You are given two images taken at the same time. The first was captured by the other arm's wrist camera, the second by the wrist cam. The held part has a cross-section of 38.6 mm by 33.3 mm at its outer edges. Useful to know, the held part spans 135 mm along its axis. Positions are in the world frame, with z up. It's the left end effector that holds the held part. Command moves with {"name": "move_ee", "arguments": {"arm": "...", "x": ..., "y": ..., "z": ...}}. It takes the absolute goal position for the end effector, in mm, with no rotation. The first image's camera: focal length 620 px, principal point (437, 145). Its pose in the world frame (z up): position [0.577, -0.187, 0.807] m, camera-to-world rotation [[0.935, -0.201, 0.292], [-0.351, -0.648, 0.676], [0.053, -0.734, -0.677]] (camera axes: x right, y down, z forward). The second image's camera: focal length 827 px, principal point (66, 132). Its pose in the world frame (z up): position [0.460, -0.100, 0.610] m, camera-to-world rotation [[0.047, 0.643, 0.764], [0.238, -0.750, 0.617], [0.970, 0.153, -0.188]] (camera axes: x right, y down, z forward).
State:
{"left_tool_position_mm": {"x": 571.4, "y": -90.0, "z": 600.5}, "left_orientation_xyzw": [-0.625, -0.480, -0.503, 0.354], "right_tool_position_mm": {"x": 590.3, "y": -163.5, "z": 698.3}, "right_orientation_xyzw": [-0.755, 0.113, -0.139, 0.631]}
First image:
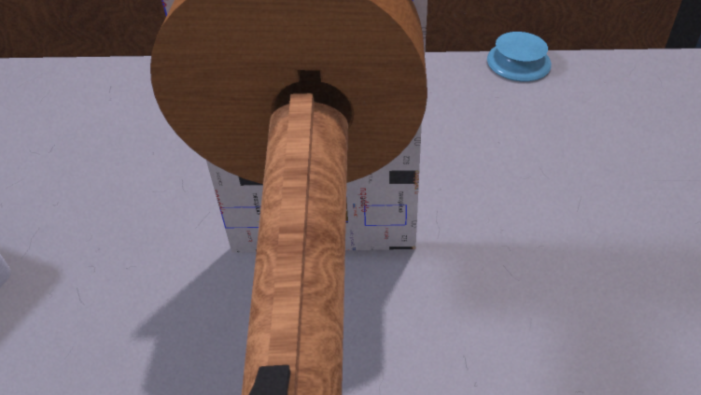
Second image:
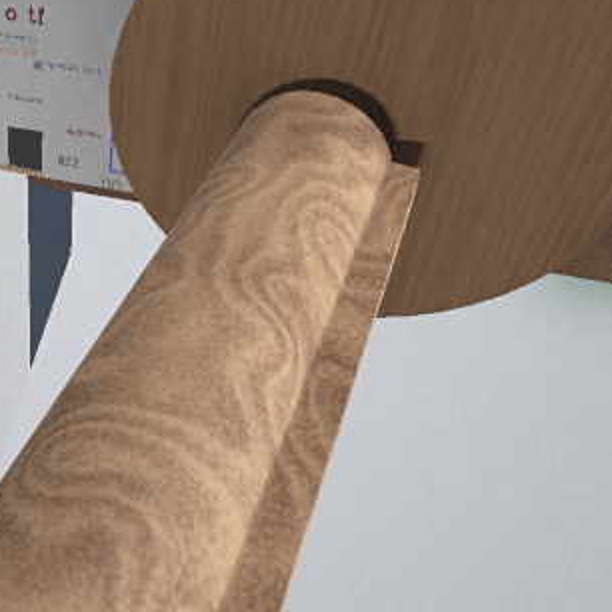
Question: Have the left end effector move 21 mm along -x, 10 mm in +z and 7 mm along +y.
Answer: {"name": "move_ee", "arguments": {"arm": "left", "x": 550.4, "y": -83.0, "z": 610.5}}
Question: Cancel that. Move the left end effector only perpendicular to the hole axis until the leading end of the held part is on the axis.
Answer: {"name": "move_ee", "arguments": {"arm": "left", "x": 572.5, "y": -90.3, "z": 601.3}}
